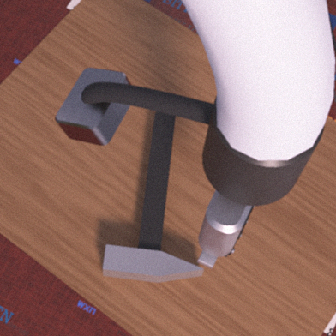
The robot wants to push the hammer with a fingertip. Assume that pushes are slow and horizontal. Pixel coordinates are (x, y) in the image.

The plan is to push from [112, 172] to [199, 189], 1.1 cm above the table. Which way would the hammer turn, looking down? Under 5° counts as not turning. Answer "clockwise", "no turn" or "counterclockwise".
clockwise
